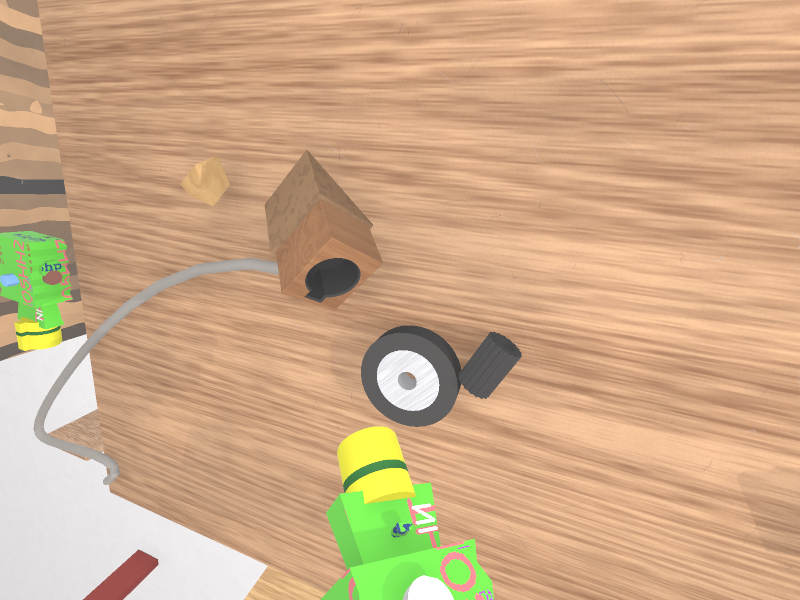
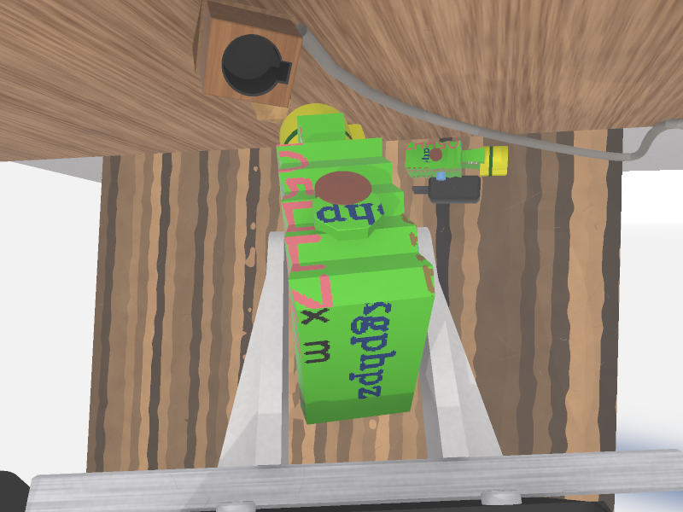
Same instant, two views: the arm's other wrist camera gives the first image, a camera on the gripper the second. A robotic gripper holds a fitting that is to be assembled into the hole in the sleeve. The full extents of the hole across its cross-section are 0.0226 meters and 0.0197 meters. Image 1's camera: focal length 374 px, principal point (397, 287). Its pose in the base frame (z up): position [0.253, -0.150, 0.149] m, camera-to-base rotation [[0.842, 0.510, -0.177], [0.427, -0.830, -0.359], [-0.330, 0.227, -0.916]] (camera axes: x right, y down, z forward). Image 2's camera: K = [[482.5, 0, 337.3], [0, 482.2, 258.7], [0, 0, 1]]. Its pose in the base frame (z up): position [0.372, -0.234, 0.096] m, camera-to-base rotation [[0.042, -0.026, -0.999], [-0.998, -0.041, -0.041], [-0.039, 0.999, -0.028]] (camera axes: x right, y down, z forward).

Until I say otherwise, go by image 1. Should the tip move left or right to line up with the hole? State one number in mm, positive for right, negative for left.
2.7

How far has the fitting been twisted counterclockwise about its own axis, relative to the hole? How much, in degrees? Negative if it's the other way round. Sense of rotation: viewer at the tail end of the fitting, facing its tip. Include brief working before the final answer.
Across its tip, its midline runs from (340, 444) to (391, 441)
Matched to the hole, that would run from (344, 439) to (387, 446)
So it's rolled about 16° counterclockwise
Final answer: 16

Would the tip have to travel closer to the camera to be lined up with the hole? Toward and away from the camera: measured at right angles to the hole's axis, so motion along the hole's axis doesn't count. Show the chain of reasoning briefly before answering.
Image 1: tip at (366, 443), hole at (333, 278)
Image 2: tip at (314, 134), hole at (252, 66)
Let g be the gap along the axis, d the offset away from image 1's camera, and s the offset to the right in image 1
s ≈ -2.7 mm
In image 1 it looks 49.5 mm out along the axis: 0.73 g + 0.68 d + 0.01 s = 49.5
In image 2 it looks 8.7 mm across the axis (right is positive): 0.96 d - 0.29 s = 8.7
Solving: g = 60.2 mm, d = 8.2 mm
Final answer: yes

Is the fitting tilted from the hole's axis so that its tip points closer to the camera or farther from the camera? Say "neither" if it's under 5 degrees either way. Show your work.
If it were straight, the fitting would be seen about 71° from end-on
It's seen about 64° from end-on
Its tail end leans 71 - 64 = 7° closer to the camera, so its tip points farther from the camera
Final answer: farther
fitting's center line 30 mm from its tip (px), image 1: (396, 559)
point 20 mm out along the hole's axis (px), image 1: (344, 319)
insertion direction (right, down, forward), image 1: [-0.29, -0.72, 0.63]
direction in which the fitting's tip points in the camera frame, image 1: [-0.30, -0.63, 0.72]
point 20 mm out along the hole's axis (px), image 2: (260, 87)
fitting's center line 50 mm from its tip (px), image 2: (342, 272)
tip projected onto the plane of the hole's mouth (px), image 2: (276, 58)
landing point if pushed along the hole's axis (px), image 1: (330, 294)

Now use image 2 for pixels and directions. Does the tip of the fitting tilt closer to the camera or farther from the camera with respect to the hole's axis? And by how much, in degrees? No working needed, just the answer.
closer, 1 degree

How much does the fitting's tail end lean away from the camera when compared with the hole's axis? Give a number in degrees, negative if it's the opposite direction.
1
